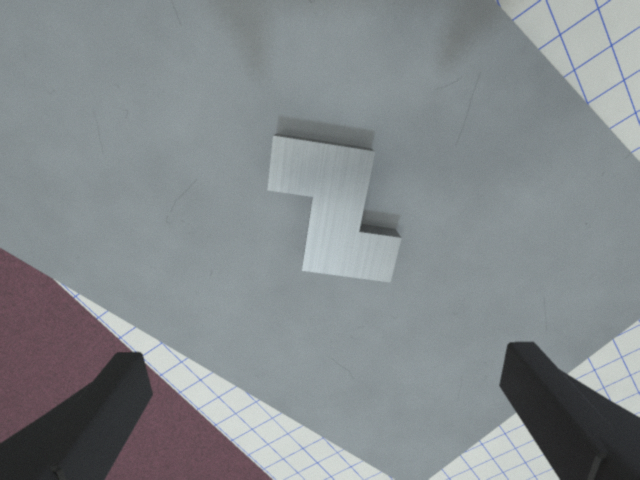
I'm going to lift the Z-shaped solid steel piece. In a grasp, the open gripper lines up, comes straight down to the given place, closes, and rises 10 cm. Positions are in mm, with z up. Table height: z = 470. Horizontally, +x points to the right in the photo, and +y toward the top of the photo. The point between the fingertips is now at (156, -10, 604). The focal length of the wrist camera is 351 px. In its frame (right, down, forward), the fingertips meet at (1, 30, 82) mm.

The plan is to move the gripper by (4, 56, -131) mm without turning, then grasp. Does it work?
No

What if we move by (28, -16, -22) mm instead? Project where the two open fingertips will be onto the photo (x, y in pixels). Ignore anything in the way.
(281, 365) and (549, 358)

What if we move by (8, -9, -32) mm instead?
(221, 325) and (472, 319)

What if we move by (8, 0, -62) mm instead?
(237, 262) and (444, 257)

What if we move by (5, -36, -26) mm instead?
(217, 403) and (459, 396)

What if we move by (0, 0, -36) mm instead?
(198, 295) and (447, 288)

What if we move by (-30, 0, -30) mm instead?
(94, 306) and (358, 299)

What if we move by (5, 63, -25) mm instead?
(172, 83) and (523, 73)
